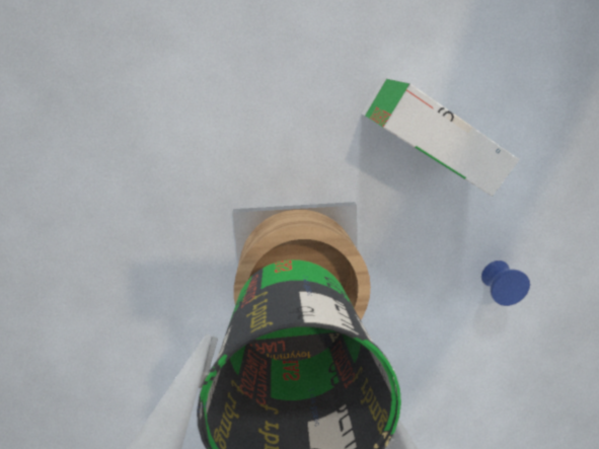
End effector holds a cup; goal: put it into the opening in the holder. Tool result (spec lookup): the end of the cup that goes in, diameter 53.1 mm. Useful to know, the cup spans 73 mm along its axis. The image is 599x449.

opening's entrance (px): (303, 292)
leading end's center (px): (292, 312)
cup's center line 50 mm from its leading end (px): (298, 372)
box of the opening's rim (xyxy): [246, 239, 357, 342]
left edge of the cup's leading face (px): (236, 320)
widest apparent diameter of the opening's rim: 112 px
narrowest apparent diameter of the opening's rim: 102 px
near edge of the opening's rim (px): (296, 239)
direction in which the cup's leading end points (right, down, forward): [-0.13, -0.31, 0.94]
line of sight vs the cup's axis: 26°
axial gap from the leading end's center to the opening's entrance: 11.7 mm
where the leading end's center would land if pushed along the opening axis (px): (291, 302)
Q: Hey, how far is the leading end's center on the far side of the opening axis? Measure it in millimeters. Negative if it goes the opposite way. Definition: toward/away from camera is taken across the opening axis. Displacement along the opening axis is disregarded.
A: +4.5
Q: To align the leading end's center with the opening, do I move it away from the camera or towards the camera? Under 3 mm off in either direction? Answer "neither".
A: towards
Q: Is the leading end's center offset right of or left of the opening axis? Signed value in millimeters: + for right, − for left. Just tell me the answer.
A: -6.4
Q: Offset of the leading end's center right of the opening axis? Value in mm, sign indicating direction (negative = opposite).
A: -6.4
